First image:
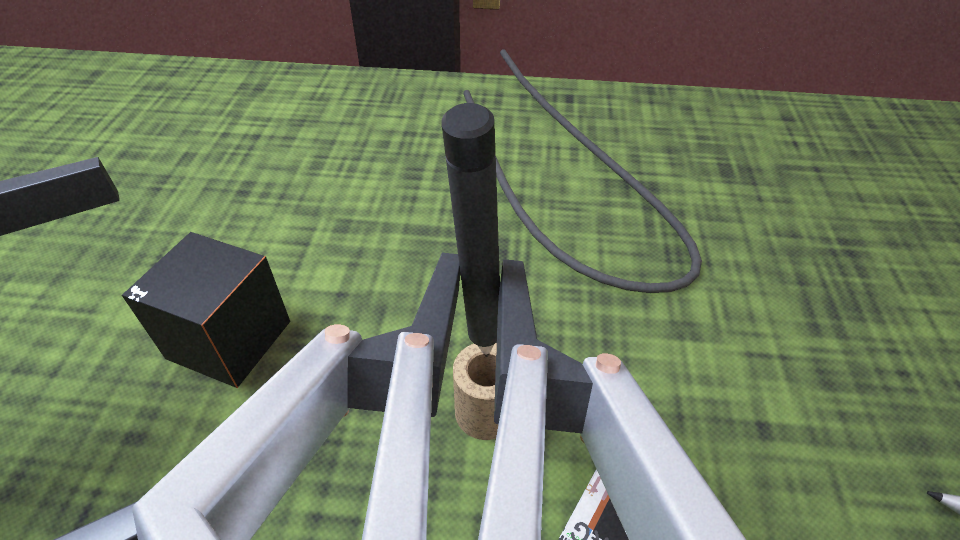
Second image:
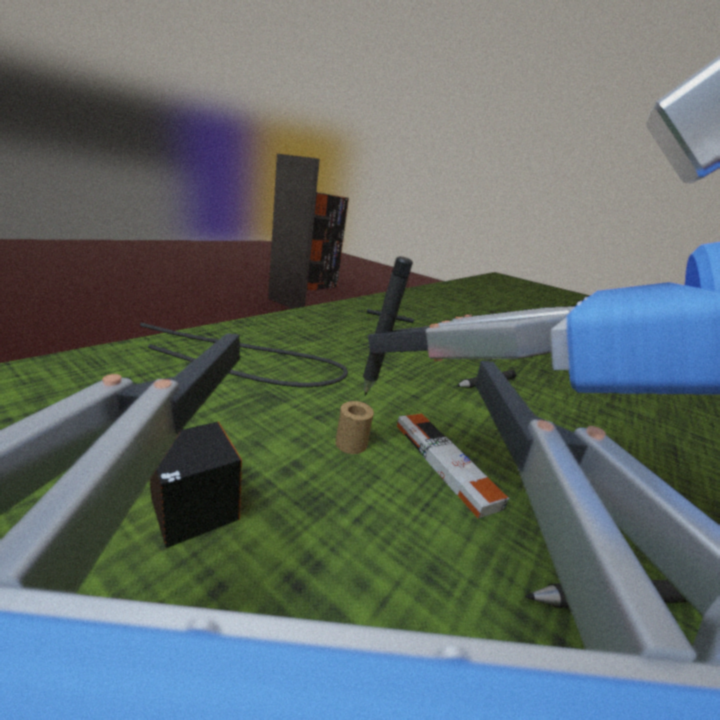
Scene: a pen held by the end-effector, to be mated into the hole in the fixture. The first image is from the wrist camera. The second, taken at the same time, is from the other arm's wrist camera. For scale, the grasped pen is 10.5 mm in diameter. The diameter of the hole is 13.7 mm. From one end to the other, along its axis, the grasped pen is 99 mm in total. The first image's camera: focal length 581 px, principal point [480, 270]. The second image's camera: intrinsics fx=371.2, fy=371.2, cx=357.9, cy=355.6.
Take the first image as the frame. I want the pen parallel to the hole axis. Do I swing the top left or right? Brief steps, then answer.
Lower end at [486, 355]
50 mm back along its center line: [479, 266]
If it were straight, that would be at [489, 249]
The difference has a component of 9.5 px left
At about 3.76 px/mm, that's 9.5 / 3.76 = 2.5 mm
Its top leans asin(2.5 / 50) = 3° that way, so its lower end points right
So: Right
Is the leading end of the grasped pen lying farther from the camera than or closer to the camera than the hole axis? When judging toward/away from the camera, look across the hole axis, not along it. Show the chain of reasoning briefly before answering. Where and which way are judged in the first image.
The first image: lower end at [486, 355], hole at [486, 368]
The second image: lower end at [365, 395], hole at [357, 409]
Let g be the gap along the axis, d the offset away from the first image's camera, and s the offset to the right in the first image
s ≈ -0.2 mm
In the first image it looks 4.3 mm out along the axis: 0.55 g + 0.84 d = 4.3
In the second image it looks 10.9 mm out along the axis: 0.85 g + 0.24 d + 0.46 s = 10.9
Solving: g = 14.1 mm, d = -4.1 mm
So: Closer
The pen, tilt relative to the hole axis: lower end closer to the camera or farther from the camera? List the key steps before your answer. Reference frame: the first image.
Lower end at [486, 355]
50 mm back along its center line: [479, 266]
If it were straight, that would be at [489, 249]
The difference has a component of 15.9 px closer to the camera
At about 2.7 px/mm, that's 15.9 / 2.7 = 5.9 mm
Its top leans asin(5.9 / 50) = 7° that way, so its lower end points farther from the camera
So: Farther
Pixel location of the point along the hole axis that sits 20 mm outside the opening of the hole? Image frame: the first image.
[487, 335]
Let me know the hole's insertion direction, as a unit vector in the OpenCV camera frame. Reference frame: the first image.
[-0.01, 0.68, 0.73]
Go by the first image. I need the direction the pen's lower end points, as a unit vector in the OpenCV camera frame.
[0.05, 0.59, 0.81]
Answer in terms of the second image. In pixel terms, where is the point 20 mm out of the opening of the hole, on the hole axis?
[361, 385]
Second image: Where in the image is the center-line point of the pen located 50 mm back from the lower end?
[383, 333]
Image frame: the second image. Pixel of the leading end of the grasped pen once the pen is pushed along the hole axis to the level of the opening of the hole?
[361, 412]
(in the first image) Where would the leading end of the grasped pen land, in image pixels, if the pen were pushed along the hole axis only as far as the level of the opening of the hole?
[486, 378]
